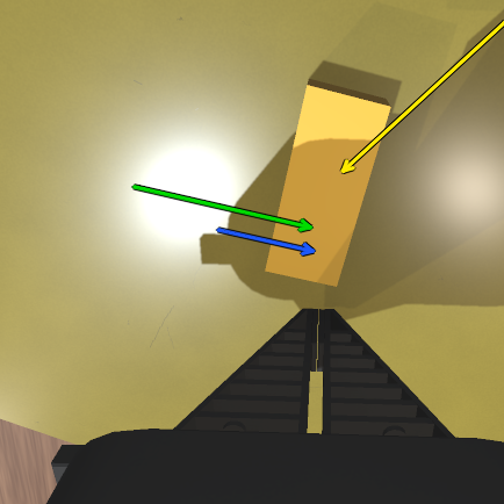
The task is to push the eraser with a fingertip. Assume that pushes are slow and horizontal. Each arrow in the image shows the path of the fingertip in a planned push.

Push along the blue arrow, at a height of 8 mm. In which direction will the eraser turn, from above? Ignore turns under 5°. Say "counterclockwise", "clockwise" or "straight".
counterclockwise
